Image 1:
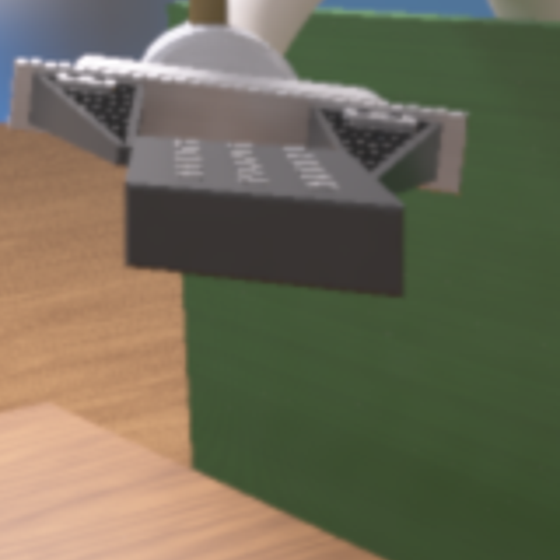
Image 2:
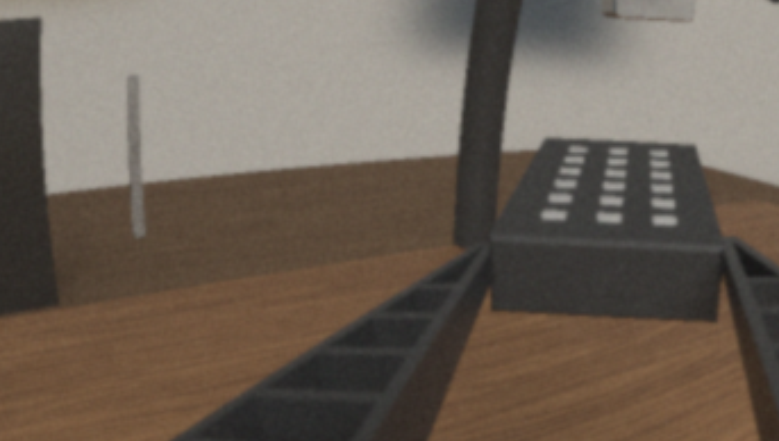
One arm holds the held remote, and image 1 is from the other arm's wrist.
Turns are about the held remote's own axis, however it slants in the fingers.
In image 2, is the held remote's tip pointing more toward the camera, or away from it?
Away
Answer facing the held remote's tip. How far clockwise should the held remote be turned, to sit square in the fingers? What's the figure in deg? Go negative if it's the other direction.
+4
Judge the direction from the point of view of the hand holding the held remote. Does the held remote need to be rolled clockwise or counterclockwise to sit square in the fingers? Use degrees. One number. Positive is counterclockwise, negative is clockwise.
+4
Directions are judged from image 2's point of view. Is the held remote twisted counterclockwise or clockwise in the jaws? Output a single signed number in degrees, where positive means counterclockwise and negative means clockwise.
-4
